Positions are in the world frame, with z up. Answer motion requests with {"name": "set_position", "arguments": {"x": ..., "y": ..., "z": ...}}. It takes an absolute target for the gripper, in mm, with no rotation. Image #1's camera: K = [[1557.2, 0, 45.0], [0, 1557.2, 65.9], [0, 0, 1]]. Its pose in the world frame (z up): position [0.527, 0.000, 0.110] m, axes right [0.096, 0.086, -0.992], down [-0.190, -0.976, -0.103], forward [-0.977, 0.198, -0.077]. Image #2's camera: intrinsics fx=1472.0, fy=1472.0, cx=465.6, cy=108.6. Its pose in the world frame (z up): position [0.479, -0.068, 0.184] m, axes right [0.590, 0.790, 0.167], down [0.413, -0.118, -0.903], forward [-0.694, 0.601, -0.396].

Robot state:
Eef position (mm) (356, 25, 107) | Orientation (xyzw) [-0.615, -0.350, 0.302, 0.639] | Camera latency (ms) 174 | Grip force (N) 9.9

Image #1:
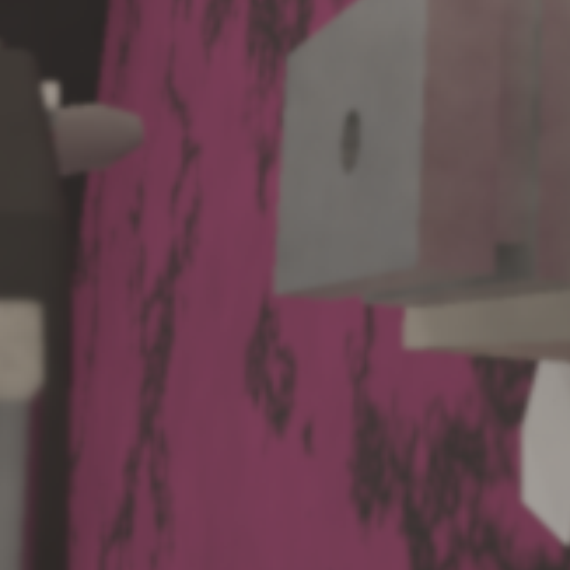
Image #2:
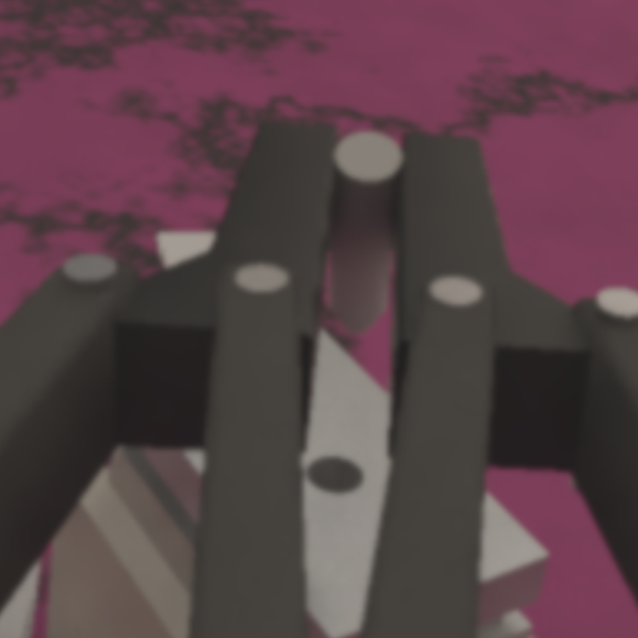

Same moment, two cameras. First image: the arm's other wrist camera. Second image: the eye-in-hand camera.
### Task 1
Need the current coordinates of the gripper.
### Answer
(356, 25, 107)
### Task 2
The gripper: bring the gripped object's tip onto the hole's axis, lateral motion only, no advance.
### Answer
{"name": "set_position", "arguments": {"x": 355, "y": 26, "z": 107}}
